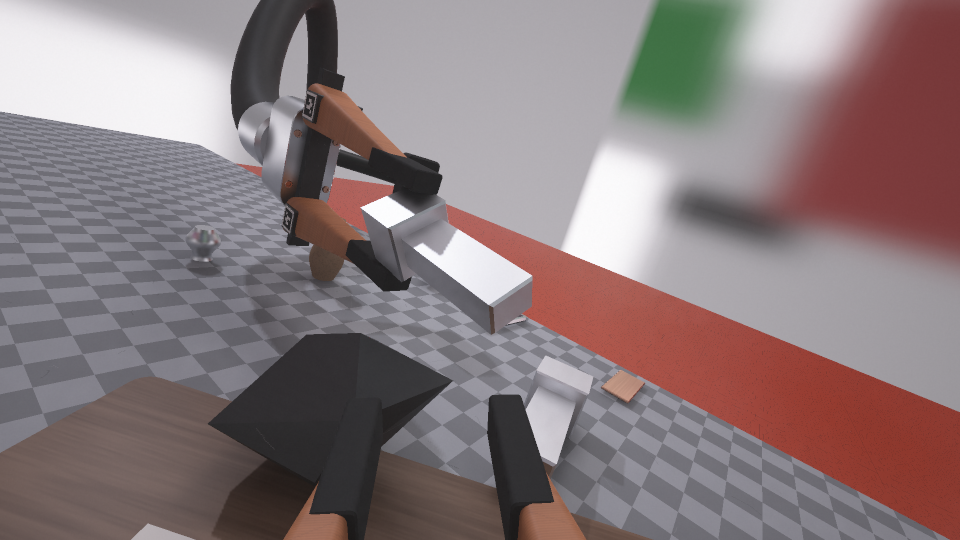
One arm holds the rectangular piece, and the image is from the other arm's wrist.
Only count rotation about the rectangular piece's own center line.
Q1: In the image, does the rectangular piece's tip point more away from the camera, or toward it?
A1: toward
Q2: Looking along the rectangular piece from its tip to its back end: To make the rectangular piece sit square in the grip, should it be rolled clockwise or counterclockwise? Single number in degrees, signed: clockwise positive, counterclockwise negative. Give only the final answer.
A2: 31
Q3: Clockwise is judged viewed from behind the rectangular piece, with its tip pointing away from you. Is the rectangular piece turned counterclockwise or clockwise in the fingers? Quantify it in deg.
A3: 31 degrees clockwise
